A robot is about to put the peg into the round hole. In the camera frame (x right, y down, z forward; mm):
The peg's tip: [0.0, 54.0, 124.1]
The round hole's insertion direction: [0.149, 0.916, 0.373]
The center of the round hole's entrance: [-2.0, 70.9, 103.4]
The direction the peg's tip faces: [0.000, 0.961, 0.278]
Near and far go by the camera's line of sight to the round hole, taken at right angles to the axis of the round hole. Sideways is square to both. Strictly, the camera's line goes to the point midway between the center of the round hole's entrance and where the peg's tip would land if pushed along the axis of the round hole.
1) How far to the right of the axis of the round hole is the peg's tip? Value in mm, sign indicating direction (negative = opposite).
8.0
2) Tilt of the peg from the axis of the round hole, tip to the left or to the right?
left
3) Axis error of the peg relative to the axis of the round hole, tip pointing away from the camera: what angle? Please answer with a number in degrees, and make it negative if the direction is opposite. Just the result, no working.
-4
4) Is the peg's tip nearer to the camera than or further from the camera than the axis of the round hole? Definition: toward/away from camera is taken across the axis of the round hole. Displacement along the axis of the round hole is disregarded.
further
